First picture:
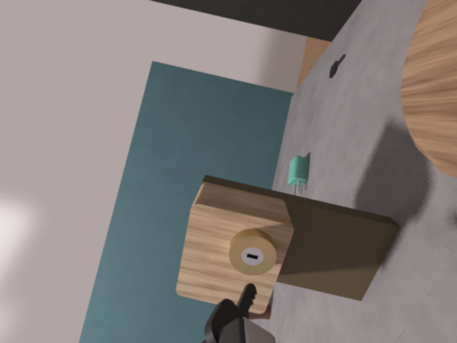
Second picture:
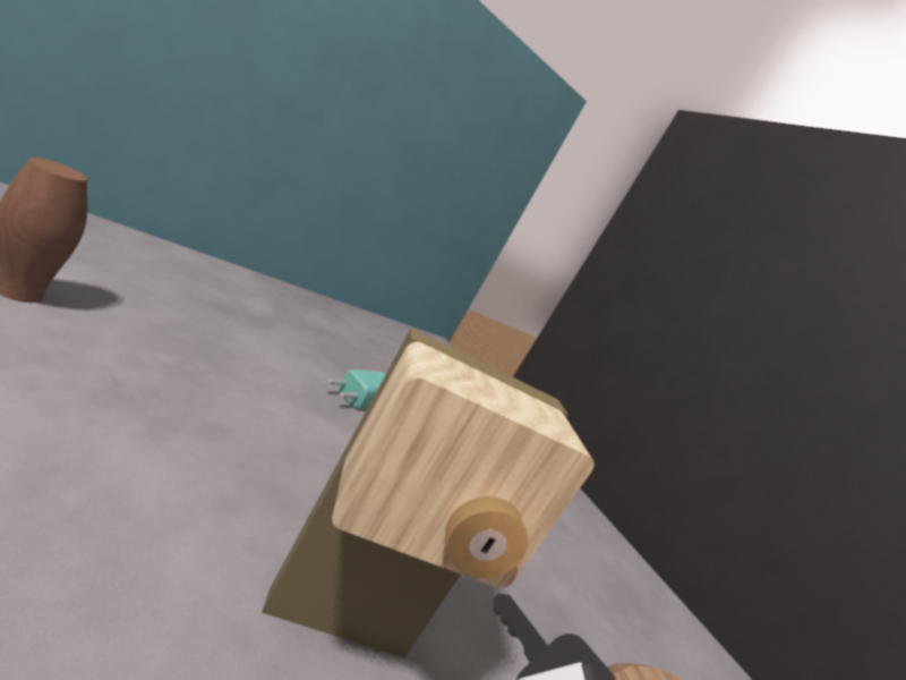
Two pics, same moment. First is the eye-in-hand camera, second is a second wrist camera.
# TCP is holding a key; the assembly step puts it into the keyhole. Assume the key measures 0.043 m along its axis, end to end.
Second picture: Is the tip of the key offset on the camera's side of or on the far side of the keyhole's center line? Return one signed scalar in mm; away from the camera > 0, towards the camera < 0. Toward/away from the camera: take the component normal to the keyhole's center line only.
-1
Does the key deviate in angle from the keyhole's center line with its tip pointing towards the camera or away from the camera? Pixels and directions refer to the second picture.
away
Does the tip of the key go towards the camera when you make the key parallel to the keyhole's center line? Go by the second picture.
yes
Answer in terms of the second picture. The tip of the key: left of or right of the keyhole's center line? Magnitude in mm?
0 mm
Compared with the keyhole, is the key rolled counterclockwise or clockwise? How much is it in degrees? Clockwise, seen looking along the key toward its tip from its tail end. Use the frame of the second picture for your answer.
clockwise, 33°
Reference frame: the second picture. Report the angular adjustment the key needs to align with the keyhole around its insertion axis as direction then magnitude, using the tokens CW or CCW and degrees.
CCW 33
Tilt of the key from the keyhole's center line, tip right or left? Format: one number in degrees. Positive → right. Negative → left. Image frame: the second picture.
-18
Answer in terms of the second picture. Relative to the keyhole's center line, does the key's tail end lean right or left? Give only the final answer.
right
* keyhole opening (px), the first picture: (252, 256)
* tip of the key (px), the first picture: (252, 286)
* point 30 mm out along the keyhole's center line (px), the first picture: (253, 301)
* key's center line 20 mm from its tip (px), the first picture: (242, 312)
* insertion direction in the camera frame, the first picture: [0.08, -0.33, 0.94]
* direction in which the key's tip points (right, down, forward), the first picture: [0.30, -0.08, 0.95]
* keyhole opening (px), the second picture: (488, 545)
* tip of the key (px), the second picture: (497, 597)
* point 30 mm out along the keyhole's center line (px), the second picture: (506, 627)
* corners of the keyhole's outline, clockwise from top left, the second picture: (489, 536), (496, 539), (486, 554), (479, 551)
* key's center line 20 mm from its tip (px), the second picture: (535, 650)
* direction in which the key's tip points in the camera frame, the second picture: [-0.37, -0.15, 0.92]
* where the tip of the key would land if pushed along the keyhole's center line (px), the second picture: (486, 544)
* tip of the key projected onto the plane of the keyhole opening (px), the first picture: (251, 257)
